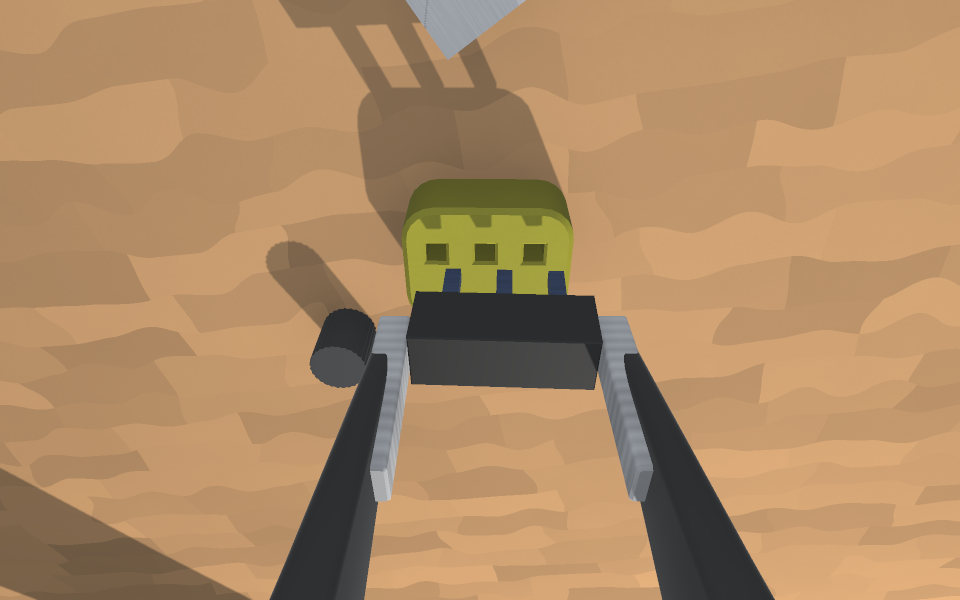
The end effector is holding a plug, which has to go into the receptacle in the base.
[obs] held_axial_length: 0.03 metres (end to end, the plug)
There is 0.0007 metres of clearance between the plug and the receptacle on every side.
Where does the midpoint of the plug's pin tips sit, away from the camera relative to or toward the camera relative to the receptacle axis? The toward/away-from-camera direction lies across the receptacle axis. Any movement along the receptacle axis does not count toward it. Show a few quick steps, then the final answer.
Leading end at (504, 275), receptacle at (484, 254)
Gap along the axis ≈ 7.6 mm
Pushed straight in, it lands at (503, 258)
Its miss has a component of 4.9 px away from the camera
Scale that way ≈ 3.46 px/mm
Offset = 4.9 / 3.46 = 1.4 mm
Answer: away

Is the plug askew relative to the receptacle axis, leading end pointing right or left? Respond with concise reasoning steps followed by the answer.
Leading end at (504, 275)
20 mm back along its center line: (503, 332)
If it were straight, that would be at (506, 329)
The difference has a component of 2.9 px left
At about 4.82 px/mm, that's 2.9 / 4.82 = 0.6 mm
Its back end leans asin(0.6 / 20) = 2° that way, so its leading end points right
Answer: right

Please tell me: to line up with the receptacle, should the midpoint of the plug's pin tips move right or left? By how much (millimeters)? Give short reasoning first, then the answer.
Leading end at (504, 275), receptacle at (484, 254)
Gap along the axis ≈ 7.6 mm
Pushed straight in, it lands at (503, 258)
Its miss has a component of 18.9 px right
Scale that way ≈ 4.07 px/mm
Offset = 18.9 / 4.07 = 4.6 mm
Answer: left, 4.6 mm
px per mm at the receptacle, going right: 4.1
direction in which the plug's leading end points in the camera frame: [0.04, -0.62, 0.79]
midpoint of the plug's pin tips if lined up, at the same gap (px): (484, 271)
